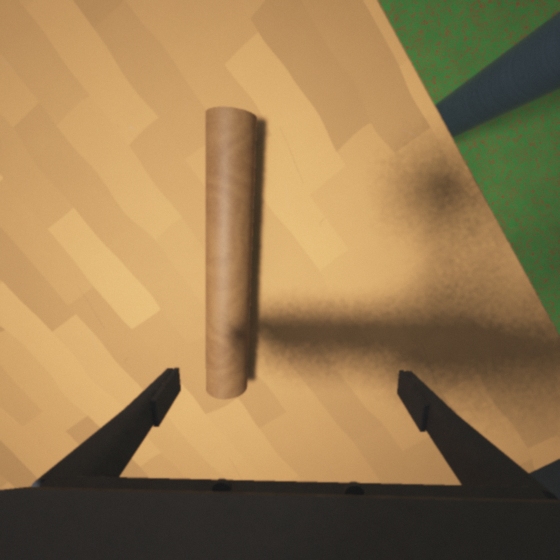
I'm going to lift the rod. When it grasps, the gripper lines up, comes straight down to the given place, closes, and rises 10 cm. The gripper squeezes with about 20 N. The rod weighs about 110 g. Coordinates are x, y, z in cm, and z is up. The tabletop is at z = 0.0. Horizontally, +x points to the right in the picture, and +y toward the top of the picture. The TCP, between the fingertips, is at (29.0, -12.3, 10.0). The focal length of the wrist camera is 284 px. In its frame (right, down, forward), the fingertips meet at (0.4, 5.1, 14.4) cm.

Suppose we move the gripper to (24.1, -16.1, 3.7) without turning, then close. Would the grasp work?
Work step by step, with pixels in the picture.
Open fingertips: (151, 375) and (295, 377)
Their height above the table: 3.7 cm
Way in: clear.
Between the pads: nothing. They close 0.2 cm short of it.
Answer: No
